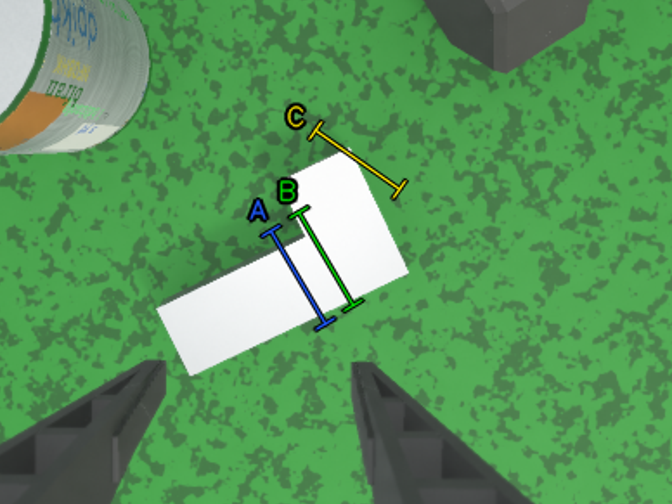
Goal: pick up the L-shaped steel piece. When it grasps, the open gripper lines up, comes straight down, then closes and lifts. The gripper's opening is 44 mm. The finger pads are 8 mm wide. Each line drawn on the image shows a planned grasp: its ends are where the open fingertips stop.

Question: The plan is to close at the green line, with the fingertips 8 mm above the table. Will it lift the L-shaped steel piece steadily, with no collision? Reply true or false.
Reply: false
